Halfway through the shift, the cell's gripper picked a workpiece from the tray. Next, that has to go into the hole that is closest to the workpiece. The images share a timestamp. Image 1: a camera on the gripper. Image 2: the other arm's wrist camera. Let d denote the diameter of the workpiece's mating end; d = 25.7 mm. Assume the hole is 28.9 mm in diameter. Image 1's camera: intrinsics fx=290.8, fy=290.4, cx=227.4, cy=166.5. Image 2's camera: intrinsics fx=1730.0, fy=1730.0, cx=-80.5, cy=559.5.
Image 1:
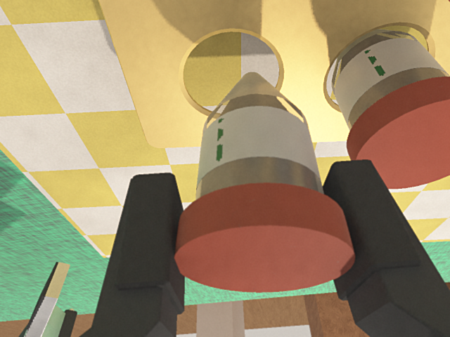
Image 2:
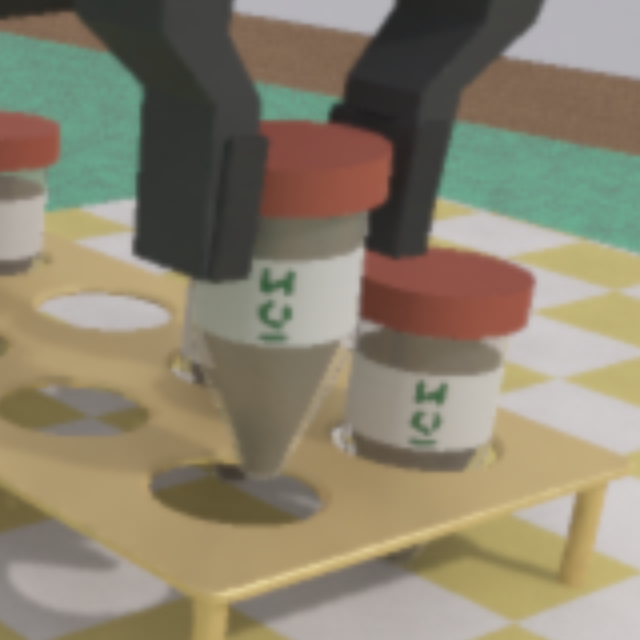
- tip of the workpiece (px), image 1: (251, 81)
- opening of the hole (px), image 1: (231, 80)
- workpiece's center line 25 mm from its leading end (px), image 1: (255, 142)
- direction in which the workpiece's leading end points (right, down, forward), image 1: [0.02, -0.78, 0.63]
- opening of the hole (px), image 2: (235, 486)
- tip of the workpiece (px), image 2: (260, 471)
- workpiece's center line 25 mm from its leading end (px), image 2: (272, 330)
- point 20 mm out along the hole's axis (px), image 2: (249, 373)
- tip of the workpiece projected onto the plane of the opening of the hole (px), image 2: (259, 478)
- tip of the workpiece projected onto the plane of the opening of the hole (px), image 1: (251, 78)
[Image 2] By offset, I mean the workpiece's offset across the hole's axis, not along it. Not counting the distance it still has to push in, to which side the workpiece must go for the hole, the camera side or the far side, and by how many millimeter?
To the camera side, 5 mm.
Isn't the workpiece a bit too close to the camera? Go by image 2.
No
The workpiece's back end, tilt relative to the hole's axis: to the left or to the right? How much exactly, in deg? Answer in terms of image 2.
2° left
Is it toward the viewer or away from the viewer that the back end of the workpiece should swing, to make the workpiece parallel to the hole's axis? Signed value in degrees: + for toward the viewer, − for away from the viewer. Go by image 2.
-2
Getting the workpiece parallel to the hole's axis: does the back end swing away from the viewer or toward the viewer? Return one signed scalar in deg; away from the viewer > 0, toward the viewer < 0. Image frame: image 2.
2
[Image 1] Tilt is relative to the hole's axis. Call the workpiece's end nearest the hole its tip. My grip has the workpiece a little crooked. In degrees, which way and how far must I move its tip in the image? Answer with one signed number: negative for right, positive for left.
3°
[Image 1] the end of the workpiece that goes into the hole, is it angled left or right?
right
